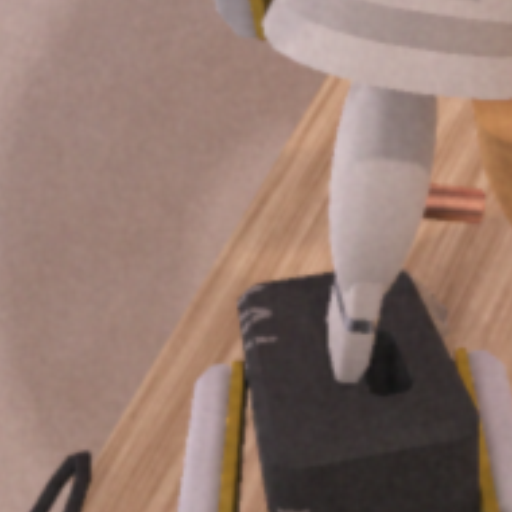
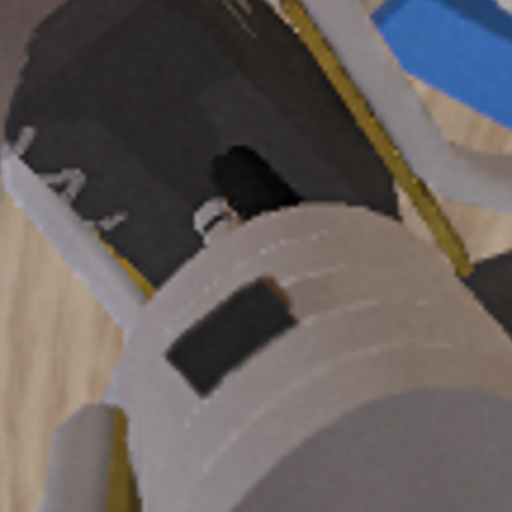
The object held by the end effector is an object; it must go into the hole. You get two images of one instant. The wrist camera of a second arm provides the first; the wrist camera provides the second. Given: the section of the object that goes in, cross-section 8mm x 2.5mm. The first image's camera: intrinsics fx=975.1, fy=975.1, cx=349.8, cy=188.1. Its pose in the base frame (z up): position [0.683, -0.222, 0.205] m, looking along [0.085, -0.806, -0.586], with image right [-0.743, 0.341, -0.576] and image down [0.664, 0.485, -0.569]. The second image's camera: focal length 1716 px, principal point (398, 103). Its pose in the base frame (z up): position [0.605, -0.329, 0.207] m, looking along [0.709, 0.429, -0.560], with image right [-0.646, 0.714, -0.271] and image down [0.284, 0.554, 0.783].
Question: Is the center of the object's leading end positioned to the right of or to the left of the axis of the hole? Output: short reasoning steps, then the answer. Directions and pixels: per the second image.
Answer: Tip at (234, 237), hole at (265, 199)
Gap along the axis ≈ 0.8 mm
Pushed straight in, it lands at (234, 231)
Its miss has a component of 31.5 px to the left
Scale that way ≈ 14.37 px/mm
Offset = 31.5 / 14.37 = 2.2 mm
Answer: left
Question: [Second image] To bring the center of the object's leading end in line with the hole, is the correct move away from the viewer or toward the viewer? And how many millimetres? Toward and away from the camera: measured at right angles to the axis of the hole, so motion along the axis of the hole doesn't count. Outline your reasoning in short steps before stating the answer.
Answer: The second image: tip at (234, 237), hole at (265, 199)
The first image: tip at (343, 361), hole at (381, 359)
Let g be the gap along the axis, d the offset away from the second image's camera, and s the offset to the right in the second image
s ≈ -2.2 mm
In the second image it looks 2.6 mm out along the axis: 0.46 g + 0.89 d + 0.02 s = 2.6
In the first image it looks 0.0 mm out along the axis: 0.81 g - 0.52 d - 0.28 s = 0.0
Solving: g = 0.9 mm, d = 2.5 mm
Answer: 2.5 mm toward
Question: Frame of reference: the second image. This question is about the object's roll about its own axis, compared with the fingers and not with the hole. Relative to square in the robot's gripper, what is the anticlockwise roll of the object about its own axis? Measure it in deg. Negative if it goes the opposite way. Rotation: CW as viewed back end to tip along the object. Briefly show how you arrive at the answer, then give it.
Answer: Across its tip, its midline runs from (224, 245) to (244, 229)
Square in the fingers, that would run from (221, 239) to (247, 235)
So it's rolled about 33° anticlockwise
Answer: 33
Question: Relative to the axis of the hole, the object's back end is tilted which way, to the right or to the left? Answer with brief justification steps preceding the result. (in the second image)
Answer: Tip at (234, 237)
30 mm back along its center line: (329, 417)
If it were straight, that would be at (236, 502)
The difference has a component of 95.0 px to the right
At about 18.73 px/mm, that's 95.0 / 18.73 = 5.1 mm
Its back end leans asin(5.1 / 30) = 10° that way, so its tip points to the left
Answer: right
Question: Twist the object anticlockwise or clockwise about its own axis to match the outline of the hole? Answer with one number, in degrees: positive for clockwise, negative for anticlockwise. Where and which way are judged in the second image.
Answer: -4
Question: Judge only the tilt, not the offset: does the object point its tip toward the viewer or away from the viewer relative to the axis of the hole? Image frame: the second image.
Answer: away
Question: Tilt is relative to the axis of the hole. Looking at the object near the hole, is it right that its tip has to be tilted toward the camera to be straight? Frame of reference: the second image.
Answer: Yes
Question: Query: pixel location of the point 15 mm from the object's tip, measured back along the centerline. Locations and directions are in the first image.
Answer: (374, 196)
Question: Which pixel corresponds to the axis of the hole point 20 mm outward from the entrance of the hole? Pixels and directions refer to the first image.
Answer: (368, 139)
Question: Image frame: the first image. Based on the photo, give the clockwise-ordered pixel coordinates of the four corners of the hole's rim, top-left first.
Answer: (349, 332), (389, 325), (416, 388), (371, 396)
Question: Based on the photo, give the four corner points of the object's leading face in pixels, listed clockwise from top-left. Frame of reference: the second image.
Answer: (198, 215), (219, 198), (270, 258), (249, 275)
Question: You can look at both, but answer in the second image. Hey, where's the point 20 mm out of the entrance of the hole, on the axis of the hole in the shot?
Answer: (271, 353)
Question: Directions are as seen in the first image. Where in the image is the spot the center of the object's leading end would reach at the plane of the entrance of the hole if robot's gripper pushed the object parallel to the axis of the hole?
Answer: (343, 370)
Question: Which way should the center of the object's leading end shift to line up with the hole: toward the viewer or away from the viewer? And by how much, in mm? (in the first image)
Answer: 1.1 mm away
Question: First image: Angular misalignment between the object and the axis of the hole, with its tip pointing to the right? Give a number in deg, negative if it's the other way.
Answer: -13
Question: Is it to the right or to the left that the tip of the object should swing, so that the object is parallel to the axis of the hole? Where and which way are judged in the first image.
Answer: right
